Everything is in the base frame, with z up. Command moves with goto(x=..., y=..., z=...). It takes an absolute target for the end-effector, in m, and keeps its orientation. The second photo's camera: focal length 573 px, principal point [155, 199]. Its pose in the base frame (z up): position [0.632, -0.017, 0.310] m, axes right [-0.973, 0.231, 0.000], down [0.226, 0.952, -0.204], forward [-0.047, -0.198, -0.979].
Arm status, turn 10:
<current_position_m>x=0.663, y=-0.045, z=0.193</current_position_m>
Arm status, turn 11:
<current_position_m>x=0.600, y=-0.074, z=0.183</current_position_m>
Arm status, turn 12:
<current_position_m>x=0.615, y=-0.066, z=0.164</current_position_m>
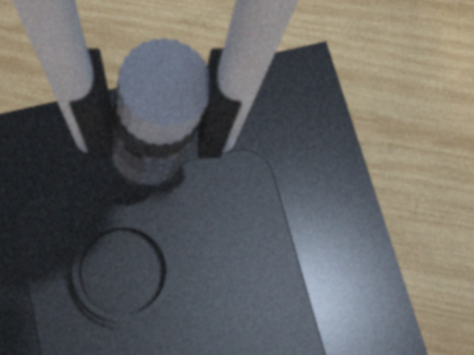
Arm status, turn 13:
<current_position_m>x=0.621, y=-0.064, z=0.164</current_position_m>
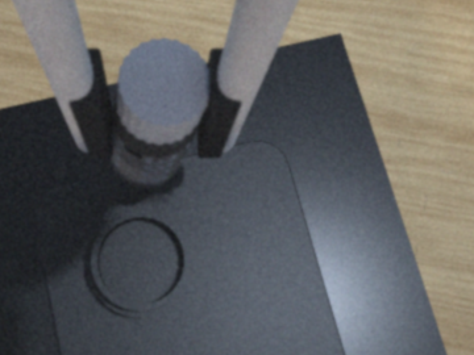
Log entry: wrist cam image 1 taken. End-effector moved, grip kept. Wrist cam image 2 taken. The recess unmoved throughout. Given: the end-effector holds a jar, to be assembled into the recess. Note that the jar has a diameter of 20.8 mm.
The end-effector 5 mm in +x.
goto(x=0.626, y=-0.064, z=0.164)
